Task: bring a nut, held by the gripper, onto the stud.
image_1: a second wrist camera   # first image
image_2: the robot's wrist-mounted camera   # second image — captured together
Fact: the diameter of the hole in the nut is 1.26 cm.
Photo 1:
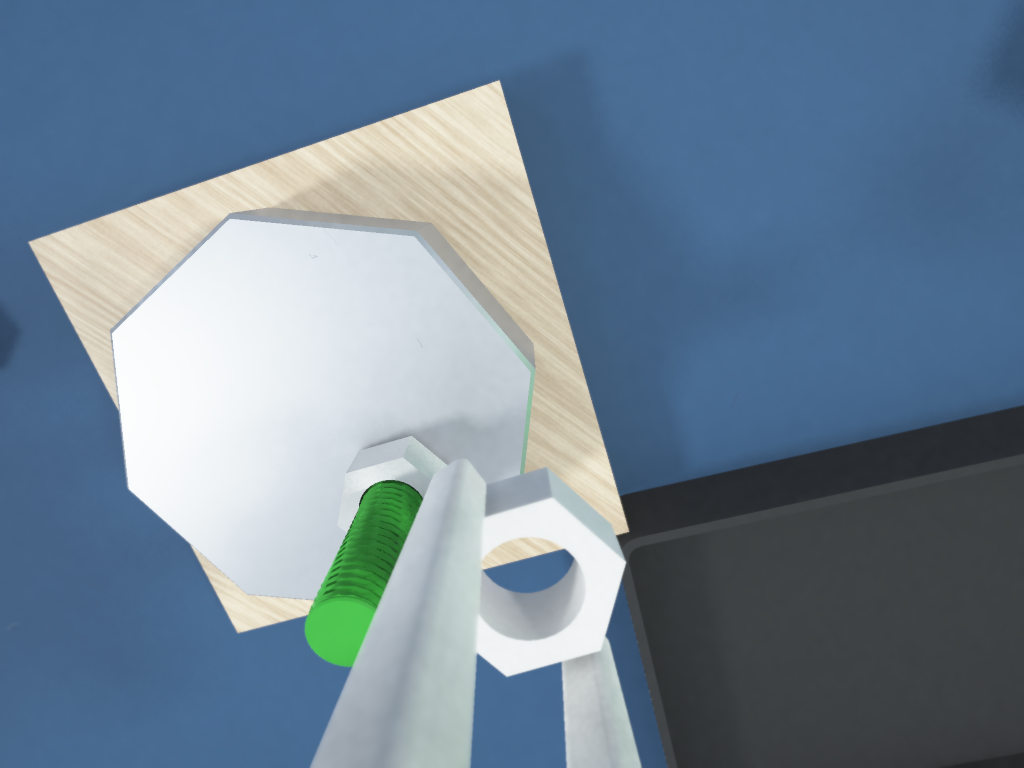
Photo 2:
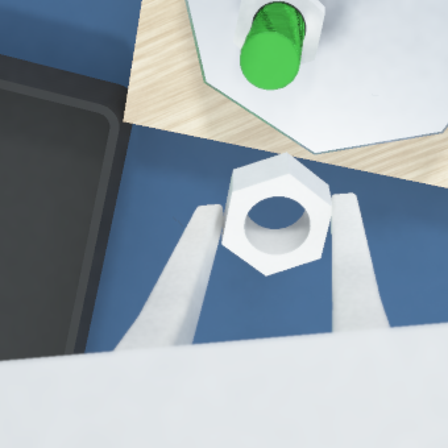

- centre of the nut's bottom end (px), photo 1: x=526, y=547
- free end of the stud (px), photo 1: x=346, y=634
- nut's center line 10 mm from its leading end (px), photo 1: x=528, y=589
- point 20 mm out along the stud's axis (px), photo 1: x=297, y=763
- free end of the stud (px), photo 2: x=269, y=61
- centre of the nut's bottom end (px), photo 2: x=275, y=201
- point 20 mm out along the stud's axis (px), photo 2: x=261, y=88
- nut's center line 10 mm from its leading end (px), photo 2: x=277, y=225
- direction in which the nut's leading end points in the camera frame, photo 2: [-0.12, -0.37, 0.92]
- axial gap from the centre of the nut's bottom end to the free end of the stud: 1 mm
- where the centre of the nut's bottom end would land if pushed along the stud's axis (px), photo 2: x=276, y=198
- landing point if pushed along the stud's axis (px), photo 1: x=526, y=541
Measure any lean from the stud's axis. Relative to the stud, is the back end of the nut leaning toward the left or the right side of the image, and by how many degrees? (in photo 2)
Toward the right side, 6 degrees
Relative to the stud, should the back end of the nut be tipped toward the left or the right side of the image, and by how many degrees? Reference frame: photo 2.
Toward the left side, 6 degrees
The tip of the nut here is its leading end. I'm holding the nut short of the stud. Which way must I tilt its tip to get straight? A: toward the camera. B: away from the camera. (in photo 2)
B
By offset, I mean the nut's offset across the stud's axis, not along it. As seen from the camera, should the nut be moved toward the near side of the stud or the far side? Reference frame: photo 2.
near
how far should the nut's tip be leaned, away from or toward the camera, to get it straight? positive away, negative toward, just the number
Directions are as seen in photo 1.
-7°
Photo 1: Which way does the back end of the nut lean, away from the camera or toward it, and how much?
Toward the camera, 7 degrees.
